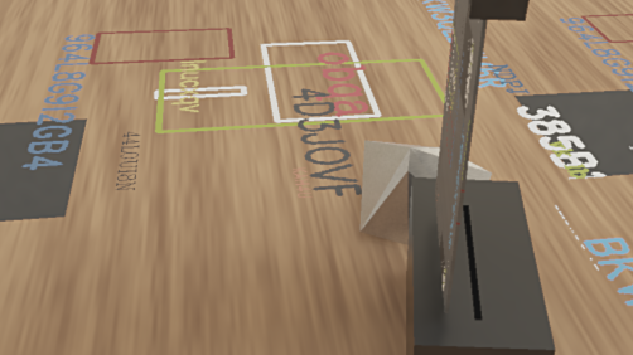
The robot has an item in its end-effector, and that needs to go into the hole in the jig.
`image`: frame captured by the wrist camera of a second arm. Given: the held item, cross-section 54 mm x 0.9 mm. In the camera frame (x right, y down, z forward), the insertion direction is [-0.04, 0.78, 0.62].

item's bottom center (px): [440, 248]
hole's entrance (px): [471, 257]
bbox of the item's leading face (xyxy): [434, 197, 447, 310]
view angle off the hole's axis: 54°
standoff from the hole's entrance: 3.8 mm
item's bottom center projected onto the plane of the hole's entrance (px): [439, 259]
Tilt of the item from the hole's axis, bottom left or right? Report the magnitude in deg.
1° left
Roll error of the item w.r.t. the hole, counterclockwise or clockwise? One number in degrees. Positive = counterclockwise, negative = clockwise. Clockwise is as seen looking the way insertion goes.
1
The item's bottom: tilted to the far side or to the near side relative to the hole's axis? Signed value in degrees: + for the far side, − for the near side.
2
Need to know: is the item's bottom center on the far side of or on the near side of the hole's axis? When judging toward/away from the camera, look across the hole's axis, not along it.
near side
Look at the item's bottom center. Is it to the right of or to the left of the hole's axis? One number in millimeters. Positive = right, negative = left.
-8.9
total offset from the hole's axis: 9.3 mm
